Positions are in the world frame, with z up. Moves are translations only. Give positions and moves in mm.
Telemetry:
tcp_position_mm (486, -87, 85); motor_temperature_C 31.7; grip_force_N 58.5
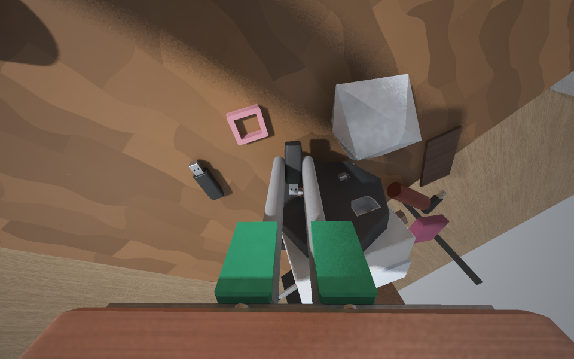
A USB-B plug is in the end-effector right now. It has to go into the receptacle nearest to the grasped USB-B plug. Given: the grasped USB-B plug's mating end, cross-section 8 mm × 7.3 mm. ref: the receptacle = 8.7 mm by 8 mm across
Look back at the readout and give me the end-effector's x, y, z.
(486, -87, 85)
